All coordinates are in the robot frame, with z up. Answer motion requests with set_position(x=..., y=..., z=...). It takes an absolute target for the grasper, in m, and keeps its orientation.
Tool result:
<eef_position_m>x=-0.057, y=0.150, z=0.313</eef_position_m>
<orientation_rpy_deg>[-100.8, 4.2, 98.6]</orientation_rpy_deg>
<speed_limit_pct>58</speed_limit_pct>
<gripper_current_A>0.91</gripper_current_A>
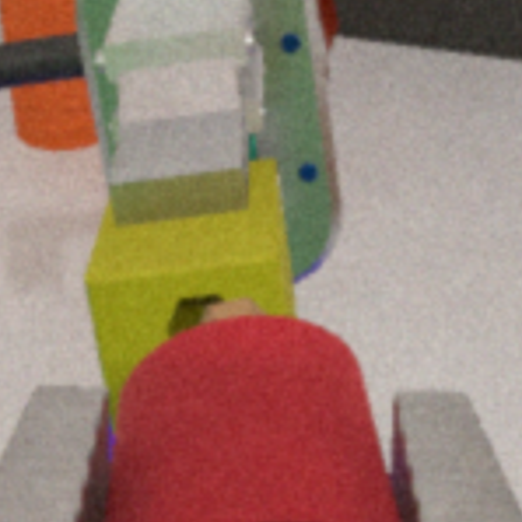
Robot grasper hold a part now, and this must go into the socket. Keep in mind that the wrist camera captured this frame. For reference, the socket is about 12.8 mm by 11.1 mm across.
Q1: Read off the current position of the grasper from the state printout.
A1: x=-0.057, y=0.150, z=0.313

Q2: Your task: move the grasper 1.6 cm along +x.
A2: set_position(x=-0.041, y=0.150, z=0.313)
